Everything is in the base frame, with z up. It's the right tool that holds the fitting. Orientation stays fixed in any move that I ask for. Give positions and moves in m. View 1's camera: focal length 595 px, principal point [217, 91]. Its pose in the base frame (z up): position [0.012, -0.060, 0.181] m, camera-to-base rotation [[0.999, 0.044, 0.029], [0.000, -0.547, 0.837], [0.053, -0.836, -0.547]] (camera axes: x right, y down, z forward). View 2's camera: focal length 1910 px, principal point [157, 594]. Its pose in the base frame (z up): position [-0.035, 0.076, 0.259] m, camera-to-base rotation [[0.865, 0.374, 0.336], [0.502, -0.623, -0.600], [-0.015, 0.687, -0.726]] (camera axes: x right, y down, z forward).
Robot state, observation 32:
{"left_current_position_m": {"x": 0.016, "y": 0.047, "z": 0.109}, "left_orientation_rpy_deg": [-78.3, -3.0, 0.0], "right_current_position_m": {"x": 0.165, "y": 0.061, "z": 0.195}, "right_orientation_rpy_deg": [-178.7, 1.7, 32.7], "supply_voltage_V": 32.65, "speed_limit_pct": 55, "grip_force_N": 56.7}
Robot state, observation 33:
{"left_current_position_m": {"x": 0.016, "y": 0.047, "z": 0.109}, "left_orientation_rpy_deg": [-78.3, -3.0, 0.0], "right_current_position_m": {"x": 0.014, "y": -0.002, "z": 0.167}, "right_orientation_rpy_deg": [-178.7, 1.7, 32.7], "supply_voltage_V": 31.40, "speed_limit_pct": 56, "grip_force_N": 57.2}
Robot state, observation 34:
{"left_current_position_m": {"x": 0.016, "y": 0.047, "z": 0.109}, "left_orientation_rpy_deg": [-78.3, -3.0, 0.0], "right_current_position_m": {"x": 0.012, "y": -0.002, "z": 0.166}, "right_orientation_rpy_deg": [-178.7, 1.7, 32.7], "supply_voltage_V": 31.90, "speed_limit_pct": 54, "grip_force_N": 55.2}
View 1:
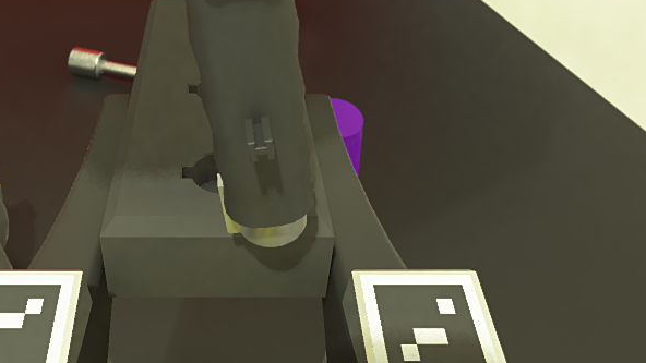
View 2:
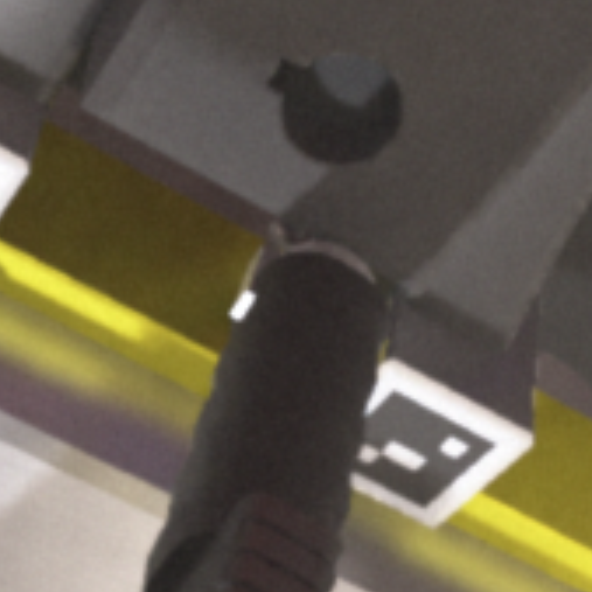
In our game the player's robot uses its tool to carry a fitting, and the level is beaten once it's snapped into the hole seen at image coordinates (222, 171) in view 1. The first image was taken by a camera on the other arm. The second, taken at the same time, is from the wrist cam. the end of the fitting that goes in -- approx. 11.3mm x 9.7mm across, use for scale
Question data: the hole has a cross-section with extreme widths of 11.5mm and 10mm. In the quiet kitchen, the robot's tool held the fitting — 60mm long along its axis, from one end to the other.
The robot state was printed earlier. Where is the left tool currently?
{"x": 0.016, "y": 0.047, "z": 0.109}

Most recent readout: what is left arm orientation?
[-78.3, -3.0, 0.0]

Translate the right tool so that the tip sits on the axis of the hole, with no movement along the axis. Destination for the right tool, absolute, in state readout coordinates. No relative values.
{"x": 0.005, "y": 0.012, "z": 0.166}
